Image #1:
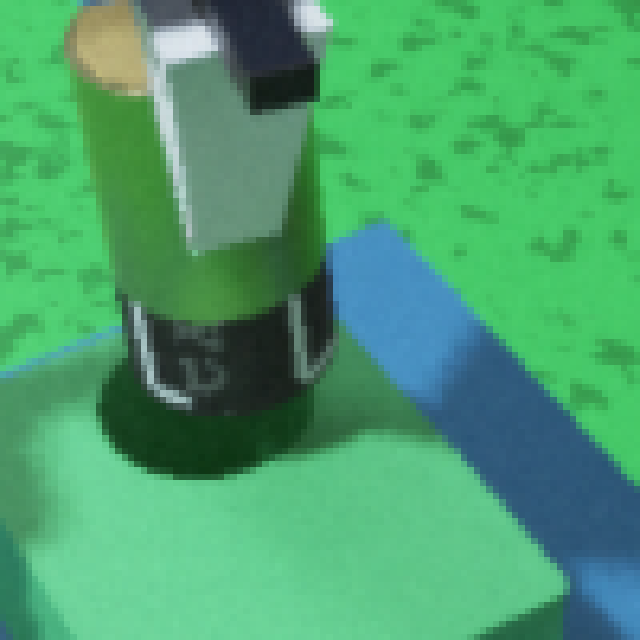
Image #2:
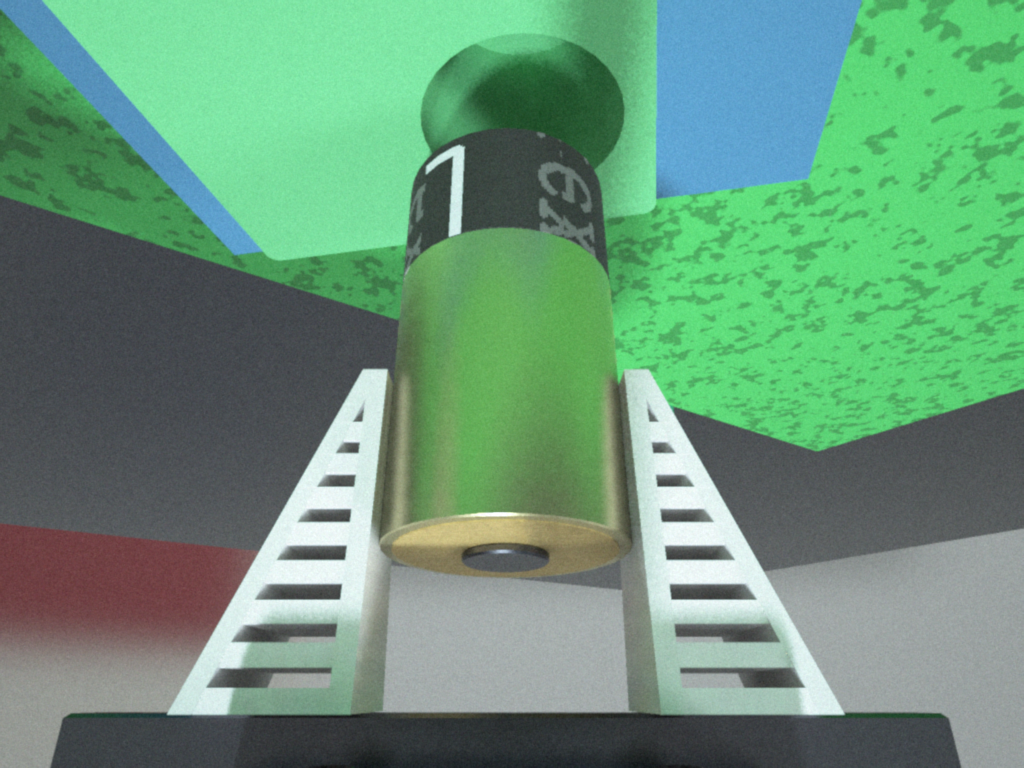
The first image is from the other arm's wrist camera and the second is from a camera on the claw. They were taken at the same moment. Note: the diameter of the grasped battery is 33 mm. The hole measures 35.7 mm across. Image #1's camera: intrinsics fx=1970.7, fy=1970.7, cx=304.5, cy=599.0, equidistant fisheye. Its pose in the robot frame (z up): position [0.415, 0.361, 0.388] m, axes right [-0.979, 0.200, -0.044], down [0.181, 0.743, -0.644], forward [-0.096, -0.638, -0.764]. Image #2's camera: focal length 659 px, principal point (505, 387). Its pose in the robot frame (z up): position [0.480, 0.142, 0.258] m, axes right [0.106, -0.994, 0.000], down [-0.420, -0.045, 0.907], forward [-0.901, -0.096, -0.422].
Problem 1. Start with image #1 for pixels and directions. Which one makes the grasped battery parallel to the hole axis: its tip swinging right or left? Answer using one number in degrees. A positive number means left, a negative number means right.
2.7

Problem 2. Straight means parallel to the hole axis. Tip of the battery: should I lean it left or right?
Left.

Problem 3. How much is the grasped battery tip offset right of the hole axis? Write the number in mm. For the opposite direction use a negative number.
5.3

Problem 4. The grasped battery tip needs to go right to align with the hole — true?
No

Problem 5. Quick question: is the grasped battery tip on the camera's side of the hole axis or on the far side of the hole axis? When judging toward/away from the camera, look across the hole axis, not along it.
Camera's side

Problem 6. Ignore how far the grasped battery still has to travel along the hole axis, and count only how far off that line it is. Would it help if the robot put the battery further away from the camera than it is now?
Yes

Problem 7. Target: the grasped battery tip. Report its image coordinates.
(233, 344)

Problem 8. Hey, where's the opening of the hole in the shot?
(206, 400)

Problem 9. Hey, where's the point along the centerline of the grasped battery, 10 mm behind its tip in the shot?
(226, 297)

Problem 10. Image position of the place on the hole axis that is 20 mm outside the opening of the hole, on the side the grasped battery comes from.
(195, 308)

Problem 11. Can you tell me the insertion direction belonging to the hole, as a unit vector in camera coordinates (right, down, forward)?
[0.04, 0.64, 0.76]

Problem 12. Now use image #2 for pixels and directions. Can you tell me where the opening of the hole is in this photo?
(522, 125)

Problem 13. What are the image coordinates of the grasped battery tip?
(506, 203)

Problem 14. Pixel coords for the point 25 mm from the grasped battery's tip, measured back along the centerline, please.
(506, 323)

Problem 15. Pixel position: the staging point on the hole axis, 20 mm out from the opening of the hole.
(523, 215)

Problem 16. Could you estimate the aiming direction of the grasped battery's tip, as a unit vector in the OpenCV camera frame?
[0.00, -0.88, 0.47]

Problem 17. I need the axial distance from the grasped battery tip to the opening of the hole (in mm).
13.4

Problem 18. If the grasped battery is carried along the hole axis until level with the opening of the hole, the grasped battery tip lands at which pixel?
(506, 145)

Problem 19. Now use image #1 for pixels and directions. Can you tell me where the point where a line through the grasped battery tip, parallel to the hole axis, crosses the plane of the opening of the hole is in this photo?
(239, 404)

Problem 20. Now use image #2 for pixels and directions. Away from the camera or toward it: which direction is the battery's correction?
Toward the camera.

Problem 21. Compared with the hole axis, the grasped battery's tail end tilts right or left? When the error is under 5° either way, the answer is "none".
none
